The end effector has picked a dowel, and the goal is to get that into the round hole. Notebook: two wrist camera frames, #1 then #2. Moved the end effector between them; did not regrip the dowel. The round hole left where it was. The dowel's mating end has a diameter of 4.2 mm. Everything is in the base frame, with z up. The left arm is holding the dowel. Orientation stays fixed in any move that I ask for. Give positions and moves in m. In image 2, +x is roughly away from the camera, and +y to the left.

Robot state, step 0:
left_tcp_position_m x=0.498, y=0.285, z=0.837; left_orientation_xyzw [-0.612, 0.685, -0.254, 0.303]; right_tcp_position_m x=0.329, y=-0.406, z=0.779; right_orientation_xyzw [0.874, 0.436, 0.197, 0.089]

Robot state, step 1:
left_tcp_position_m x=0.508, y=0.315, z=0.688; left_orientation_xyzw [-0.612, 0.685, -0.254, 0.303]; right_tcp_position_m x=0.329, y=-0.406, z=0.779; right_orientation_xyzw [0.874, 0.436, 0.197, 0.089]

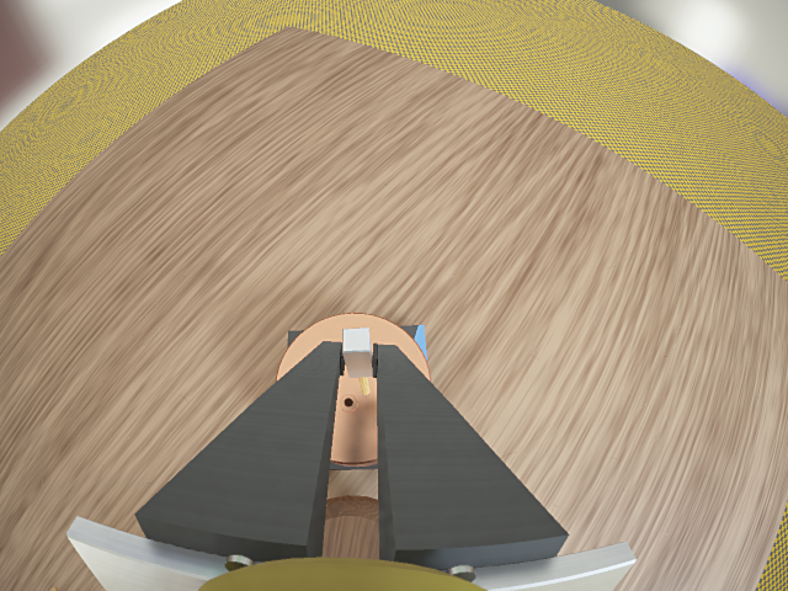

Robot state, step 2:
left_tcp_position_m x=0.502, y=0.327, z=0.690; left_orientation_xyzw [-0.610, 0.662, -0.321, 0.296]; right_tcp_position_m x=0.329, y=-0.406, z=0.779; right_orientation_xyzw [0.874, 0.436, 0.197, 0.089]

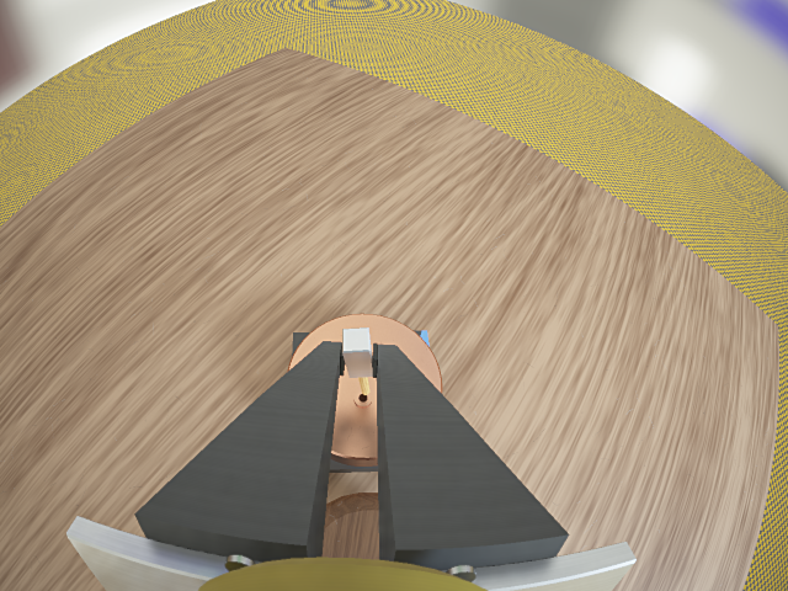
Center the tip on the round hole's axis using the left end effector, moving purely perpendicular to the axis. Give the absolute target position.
x=0.502, y=0.328, z=0.690

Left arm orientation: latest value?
[-0.610, 0.662, -0.321, 0.296]
